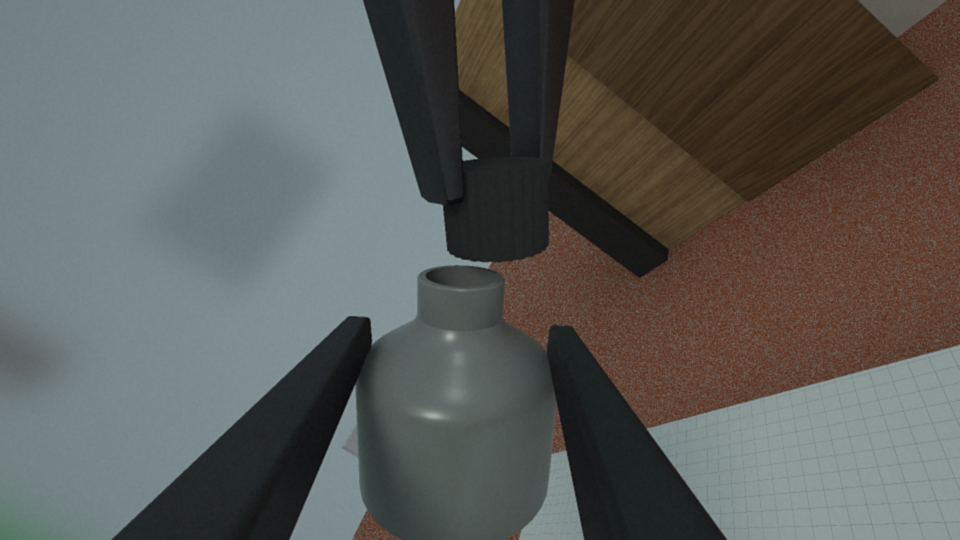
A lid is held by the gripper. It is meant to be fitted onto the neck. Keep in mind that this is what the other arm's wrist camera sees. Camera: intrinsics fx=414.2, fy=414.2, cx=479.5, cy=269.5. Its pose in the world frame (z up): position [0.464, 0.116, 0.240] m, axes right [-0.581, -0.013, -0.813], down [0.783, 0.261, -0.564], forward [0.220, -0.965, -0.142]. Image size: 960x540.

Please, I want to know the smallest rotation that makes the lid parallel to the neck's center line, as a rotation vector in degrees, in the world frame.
[3, -6, 5]
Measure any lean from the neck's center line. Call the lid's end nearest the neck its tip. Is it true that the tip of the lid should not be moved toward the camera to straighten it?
No
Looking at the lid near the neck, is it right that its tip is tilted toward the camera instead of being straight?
No
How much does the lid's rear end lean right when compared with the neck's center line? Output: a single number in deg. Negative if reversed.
-6
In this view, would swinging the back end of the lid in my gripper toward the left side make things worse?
Yes
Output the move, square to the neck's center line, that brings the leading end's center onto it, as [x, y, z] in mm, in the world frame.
[5.6, 10.8, 8.6]
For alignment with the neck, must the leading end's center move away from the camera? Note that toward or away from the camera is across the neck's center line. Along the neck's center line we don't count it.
no
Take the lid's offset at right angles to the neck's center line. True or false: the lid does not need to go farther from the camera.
True
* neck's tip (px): (461, 275)
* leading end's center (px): (497, 244)
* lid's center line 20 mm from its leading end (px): (494, 179)
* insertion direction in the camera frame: [-0.04, 0.96, 0.26]
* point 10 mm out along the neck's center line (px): (462, 241)
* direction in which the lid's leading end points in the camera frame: [0.06, 0.93, 0.36]
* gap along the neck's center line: 7.4 mm
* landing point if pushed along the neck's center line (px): (496, 267)
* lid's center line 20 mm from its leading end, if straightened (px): (501, 178)
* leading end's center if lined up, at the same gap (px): (462, 250)
